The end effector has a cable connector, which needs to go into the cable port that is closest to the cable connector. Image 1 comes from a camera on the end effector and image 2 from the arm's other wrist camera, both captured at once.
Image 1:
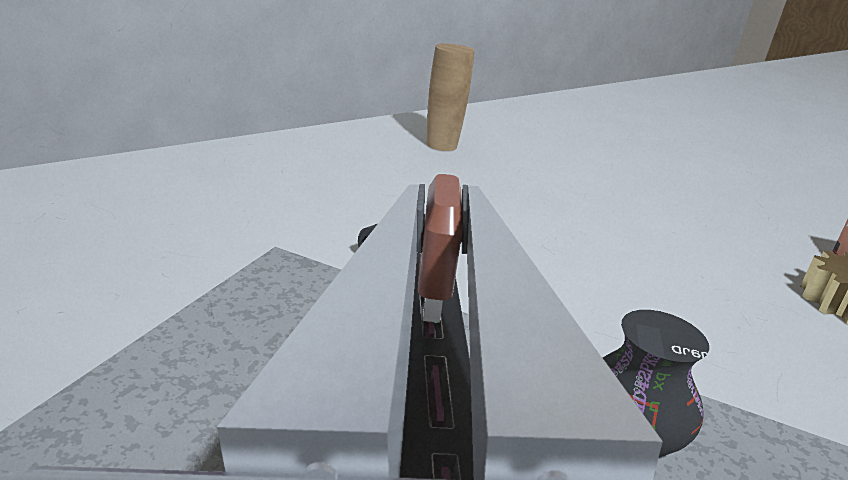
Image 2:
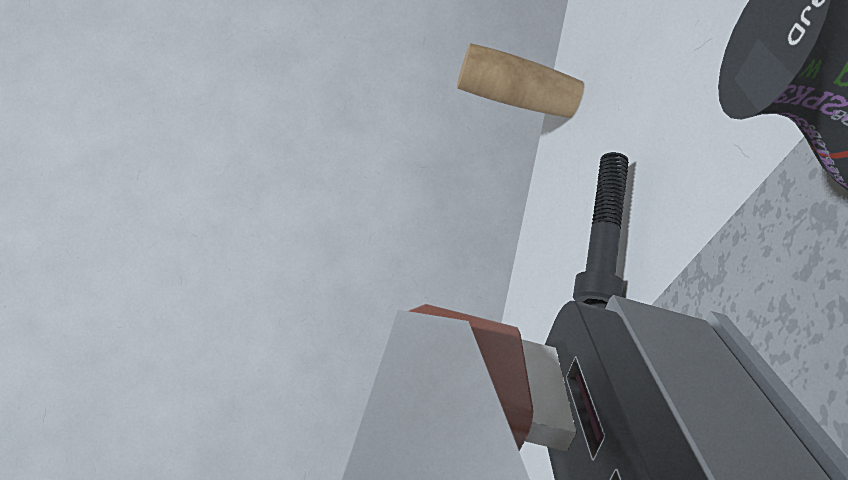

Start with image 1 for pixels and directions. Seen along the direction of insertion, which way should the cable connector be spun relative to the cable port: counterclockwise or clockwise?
It should be spun counterclockwise.
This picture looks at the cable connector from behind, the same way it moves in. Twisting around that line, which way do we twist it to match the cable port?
Counterclockwise.
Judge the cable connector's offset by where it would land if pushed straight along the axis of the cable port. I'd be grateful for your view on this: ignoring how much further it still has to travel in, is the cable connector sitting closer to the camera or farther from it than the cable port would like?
farther
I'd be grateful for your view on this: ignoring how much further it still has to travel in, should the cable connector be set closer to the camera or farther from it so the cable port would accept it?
closer
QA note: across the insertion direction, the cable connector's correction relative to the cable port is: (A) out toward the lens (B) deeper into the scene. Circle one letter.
A
